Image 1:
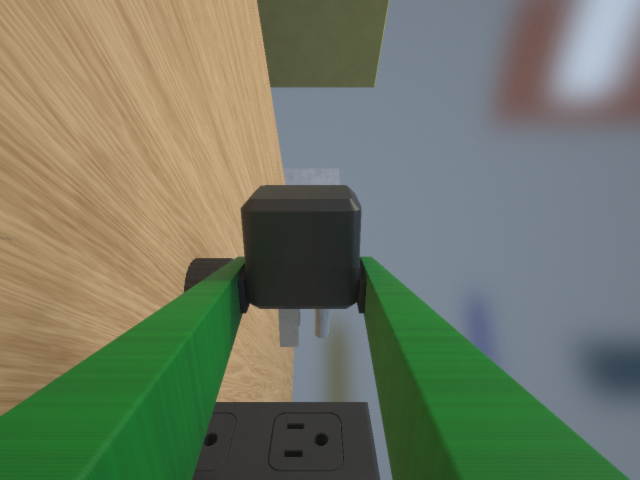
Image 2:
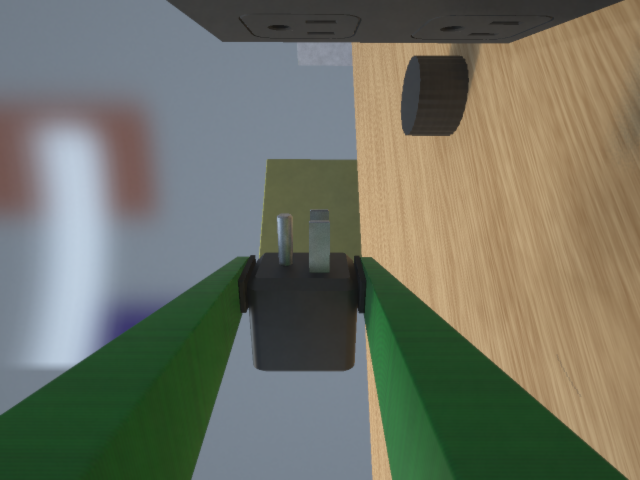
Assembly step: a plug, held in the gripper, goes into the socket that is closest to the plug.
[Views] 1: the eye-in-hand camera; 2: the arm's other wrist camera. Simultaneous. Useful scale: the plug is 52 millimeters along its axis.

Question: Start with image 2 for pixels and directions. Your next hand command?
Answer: It's lined up and straight, so slide it straight in.
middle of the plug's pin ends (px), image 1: (305, 335)
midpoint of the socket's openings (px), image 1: (306, 439)
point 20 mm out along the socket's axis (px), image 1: (305, 401)
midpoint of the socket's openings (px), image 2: (301, 27)
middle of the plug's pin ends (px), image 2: (303, 214)
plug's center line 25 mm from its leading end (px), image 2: (304, 285)
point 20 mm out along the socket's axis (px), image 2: (302, 109)
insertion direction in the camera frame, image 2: [0.01, -0.94, -0.35]
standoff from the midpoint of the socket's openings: 51.1 mm
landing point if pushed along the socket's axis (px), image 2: (301, 27)
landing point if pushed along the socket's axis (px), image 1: (307, 439)
